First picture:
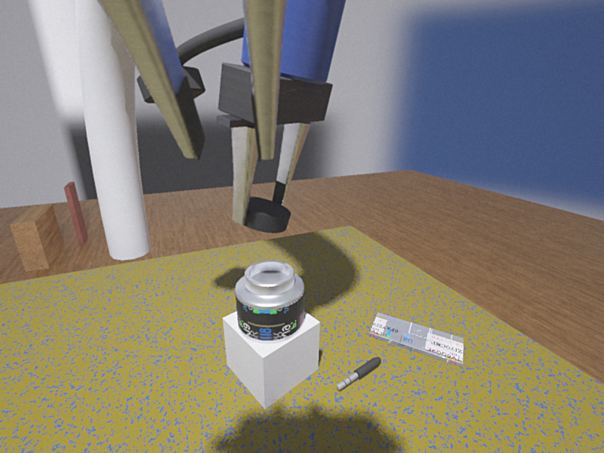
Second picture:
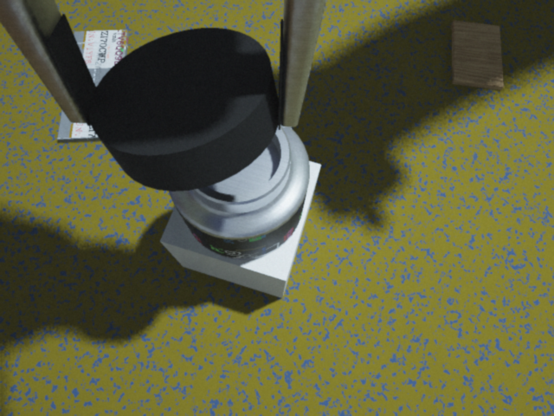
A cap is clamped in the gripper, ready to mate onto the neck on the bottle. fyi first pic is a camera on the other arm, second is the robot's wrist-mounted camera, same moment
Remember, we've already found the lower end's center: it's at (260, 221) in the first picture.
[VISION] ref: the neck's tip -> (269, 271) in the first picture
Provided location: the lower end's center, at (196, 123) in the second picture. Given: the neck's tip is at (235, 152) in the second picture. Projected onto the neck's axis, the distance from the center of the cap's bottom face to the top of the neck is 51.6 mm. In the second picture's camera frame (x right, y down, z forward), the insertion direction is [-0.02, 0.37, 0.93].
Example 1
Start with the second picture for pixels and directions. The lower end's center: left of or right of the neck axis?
Left
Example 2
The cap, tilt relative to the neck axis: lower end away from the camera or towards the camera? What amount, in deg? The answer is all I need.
15° towards
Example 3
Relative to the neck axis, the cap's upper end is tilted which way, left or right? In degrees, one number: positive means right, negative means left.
-7
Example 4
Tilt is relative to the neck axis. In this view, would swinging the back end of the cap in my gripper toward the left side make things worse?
Yes
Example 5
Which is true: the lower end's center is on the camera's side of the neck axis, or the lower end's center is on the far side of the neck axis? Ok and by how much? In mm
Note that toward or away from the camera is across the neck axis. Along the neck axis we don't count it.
14 mm to the camera's side
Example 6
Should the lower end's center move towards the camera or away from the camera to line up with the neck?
Away
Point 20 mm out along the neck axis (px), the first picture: (269, 254)
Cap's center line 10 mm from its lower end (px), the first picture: (262, 212)
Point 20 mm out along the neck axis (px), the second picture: (232, 130)
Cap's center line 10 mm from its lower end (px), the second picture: (186, 100)
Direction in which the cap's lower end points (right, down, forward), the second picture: [0.16, 0.56, 0.81]
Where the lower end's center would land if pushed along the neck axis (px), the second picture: (215, 184)
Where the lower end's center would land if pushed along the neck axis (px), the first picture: (261, 264)
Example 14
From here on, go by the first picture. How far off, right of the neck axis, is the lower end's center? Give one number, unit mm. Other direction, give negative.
-8
